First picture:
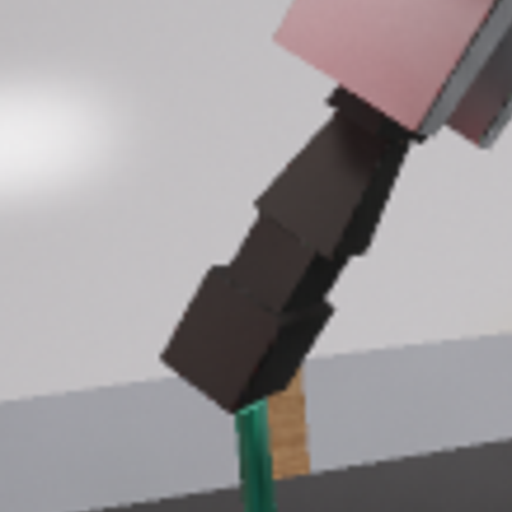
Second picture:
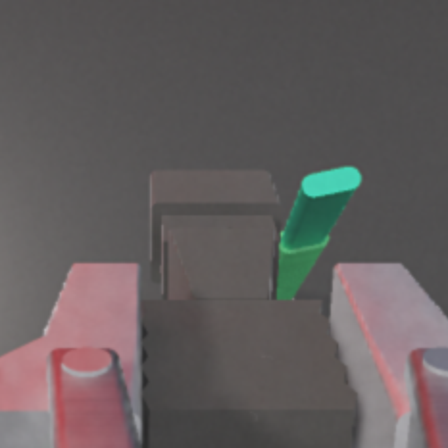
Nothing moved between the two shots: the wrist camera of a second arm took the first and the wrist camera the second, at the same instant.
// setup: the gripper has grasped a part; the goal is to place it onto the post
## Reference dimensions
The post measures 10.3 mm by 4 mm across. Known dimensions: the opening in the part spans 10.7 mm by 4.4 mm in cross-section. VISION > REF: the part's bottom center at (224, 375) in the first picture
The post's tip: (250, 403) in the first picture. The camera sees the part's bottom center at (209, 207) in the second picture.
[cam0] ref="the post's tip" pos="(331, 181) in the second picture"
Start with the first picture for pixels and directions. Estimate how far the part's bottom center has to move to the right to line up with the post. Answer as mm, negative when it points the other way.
+4
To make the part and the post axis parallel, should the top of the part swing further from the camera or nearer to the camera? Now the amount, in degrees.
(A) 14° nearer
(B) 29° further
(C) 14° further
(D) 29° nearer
C
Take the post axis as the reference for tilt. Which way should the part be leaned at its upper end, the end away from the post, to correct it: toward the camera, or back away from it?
Back away from it
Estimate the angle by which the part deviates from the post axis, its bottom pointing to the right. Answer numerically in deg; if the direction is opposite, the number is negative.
-32
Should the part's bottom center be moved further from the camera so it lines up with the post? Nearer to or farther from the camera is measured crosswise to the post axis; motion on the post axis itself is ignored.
yes
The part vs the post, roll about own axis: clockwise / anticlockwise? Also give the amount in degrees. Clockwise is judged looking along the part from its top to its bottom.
13° clockwise
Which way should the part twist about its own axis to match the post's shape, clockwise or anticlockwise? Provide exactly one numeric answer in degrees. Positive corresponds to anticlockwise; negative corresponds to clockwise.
+13
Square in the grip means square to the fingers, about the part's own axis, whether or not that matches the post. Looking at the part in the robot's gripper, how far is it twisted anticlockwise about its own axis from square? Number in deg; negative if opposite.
0
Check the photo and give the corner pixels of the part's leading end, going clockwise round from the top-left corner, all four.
(155, 359), (219, 339), (287, 390), (231, 416)
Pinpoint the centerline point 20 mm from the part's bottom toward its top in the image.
(293, 258)
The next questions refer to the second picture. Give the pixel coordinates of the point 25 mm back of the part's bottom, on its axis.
(220, 272)
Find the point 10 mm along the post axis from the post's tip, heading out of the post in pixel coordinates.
(338, 166)
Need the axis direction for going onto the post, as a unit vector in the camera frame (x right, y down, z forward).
[0.06, 0.23, 0.97]
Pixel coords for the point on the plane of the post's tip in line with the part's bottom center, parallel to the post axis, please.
(208, 220)
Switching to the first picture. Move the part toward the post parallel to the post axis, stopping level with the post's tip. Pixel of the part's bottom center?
(230, 441)
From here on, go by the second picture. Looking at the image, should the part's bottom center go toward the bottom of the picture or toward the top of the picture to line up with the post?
up
